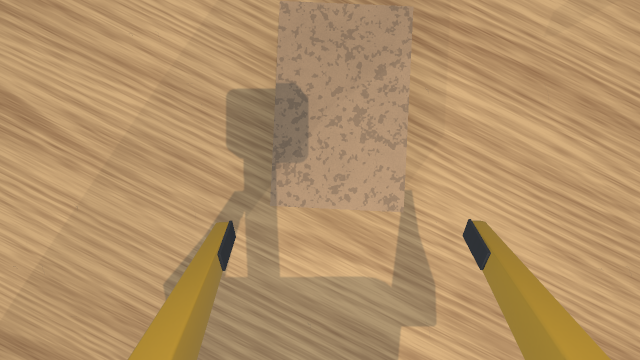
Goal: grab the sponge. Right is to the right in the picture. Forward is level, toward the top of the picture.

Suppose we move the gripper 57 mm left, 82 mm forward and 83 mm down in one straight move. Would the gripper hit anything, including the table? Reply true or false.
true

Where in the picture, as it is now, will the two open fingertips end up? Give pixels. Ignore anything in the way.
(185, 84) and (319, 83)

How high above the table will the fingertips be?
-9 mm
